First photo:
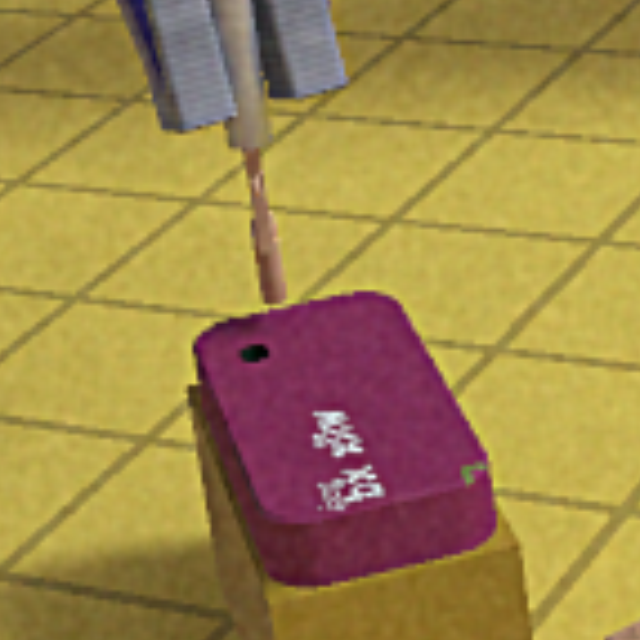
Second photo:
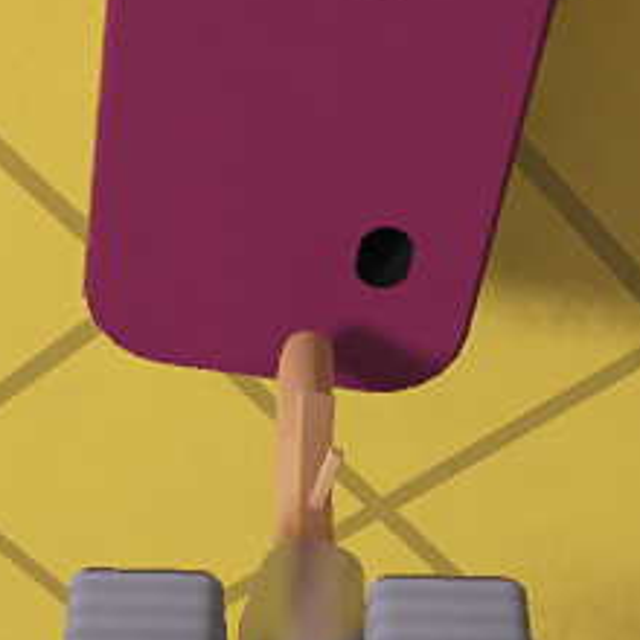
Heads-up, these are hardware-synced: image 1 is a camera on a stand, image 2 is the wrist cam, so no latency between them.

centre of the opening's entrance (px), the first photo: (254, 353)
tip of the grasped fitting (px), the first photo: (274, 298)
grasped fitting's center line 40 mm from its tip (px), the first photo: (232, 29)
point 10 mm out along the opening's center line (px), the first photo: (243, 287)
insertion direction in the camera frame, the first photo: [0.12, 0.93, 0.34]
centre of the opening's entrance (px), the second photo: (384, 257)
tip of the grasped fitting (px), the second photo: (305, 356)
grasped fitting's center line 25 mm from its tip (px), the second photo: (300, 608)
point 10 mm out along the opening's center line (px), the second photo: (389, 337)
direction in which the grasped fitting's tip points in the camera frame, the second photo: [0.10, -0.53, 0.84]
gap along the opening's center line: 4.3 mm
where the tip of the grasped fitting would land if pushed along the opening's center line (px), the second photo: (306, 323)
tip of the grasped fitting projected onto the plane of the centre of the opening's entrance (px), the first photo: (279, 325)
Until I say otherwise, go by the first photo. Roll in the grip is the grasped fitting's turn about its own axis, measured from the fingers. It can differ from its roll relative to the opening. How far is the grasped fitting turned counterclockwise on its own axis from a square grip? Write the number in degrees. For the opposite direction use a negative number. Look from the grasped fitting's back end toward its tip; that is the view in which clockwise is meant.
-16.0
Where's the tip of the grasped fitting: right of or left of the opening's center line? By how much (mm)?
right, 3.9 mm
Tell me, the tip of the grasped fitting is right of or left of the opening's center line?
right
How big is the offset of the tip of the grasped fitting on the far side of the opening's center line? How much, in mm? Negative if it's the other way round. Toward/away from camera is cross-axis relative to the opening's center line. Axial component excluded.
+7.4
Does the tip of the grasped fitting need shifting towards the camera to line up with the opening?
yes
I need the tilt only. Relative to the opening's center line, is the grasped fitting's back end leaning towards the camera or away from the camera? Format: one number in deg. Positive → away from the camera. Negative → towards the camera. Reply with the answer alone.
0.0
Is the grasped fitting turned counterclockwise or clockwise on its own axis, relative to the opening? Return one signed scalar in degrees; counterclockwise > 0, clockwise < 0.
-7.6
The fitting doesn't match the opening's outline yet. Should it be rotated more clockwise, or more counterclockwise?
It should be rotated more counterclockwise.
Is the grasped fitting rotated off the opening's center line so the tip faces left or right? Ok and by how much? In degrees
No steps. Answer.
0.0 degrees
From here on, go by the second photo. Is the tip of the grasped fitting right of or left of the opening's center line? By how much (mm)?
left, 5.9 mm
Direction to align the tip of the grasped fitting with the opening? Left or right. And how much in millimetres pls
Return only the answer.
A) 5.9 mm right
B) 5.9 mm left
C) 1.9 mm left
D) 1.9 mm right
A
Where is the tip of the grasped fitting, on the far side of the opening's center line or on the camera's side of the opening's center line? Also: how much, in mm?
far side, 5.9 mm
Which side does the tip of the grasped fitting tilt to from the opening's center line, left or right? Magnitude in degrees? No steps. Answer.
0.0 degrees
